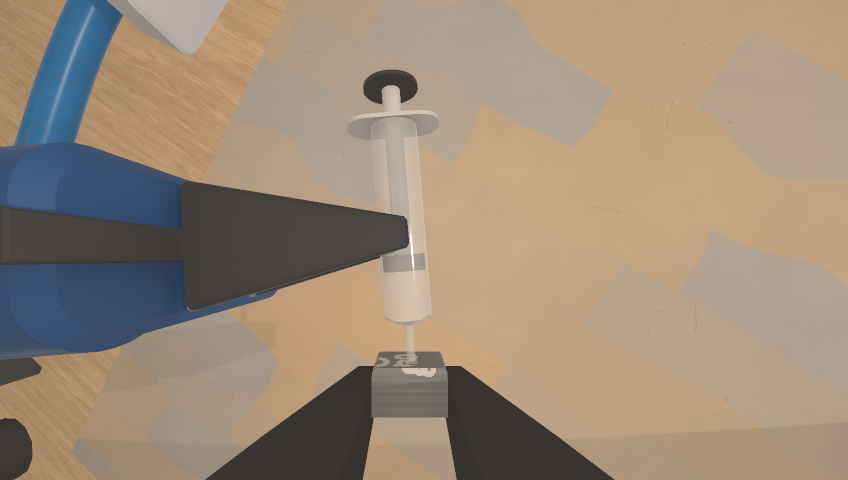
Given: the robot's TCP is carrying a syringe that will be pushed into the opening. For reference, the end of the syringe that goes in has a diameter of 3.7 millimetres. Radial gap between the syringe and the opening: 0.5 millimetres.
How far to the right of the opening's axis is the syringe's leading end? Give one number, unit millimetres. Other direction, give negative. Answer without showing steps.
0.1
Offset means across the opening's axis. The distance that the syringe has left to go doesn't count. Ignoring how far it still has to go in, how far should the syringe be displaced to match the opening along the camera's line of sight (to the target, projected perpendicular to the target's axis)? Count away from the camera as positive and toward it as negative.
-1.8 mm
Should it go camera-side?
Yes.
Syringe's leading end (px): (411, 360)
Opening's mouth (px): (411, 362)
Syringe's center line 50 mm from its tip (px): (401, 226)
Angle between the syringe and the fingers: 90.0°
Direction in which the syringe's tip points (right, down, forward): [0.08, 1.00, -0.05]
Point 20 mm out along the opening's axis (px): (411, 307)
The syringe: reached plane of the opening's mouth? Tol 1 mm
Yes
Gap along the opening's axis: 0.3 mm
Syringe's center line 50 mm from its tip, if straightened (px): (411, 226)
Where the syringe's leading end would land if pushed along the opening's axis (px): (411, 360)
